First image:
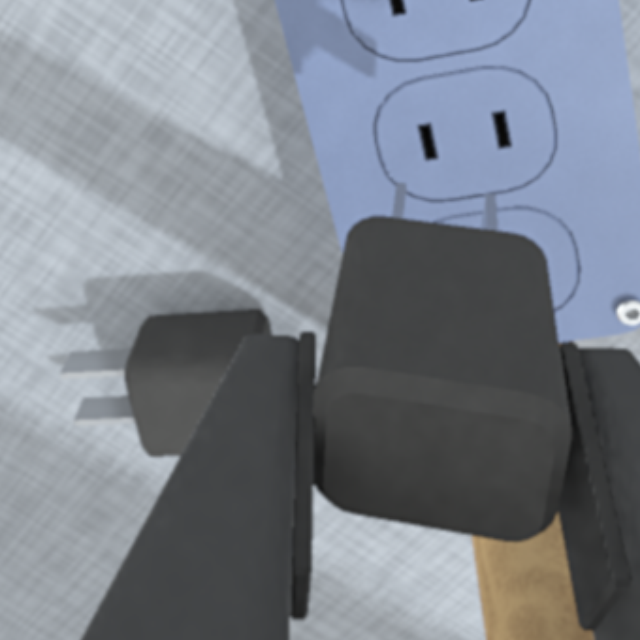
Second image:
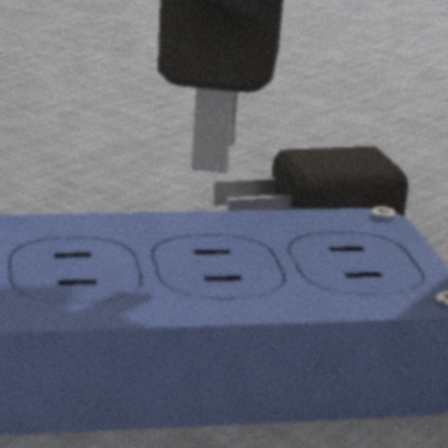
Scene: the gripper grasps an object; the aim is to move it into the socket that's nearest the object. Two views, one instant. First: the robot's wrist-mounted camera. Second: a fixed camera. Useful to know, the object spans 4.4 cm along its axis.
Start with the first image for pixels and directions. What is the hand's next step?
Tilt the object's back end 4.6° to the right, pivoting on its leading end. Twist it 15.7° anticlockwise, as seen from its back end. Move the object 4.7 mm to the right and 2.3 mm away from the viewer. Then guide it straight in.
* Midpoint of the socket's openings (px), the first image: (464, 135)
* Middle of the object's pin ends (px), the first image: (443, 205)
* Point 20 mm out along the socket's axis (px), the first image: (475, 202)
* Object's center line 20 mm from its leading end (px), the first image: (440, 299)
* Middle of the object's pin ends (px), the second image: (213, 156)
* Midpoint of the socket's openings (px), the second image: (217, 264)
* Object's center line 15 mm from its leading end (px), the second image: (218, 75)
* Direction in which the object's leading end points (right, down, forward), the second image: [-0.06, 0.82, 0.57]
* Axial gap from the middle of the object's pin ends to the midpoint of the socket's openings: 23.4 mm
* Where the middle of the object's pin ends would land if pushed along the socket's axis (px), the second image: (207, 274)
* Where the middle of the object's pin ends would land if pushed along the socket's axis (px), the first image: (435, 126)
